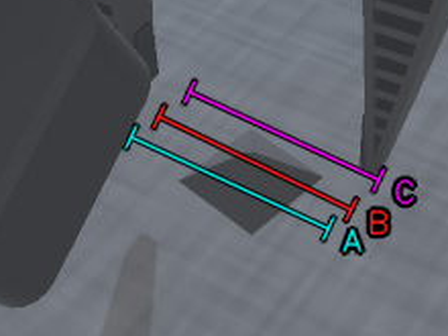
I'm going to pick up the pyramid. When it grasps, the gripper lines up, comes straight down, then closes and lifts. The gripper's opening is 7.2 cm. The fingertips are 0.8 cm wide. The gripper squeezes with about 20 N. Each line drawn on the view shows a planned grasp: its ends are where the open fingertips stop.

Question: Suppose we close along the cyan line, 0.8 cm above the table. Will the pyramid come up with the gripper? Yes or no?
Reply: No
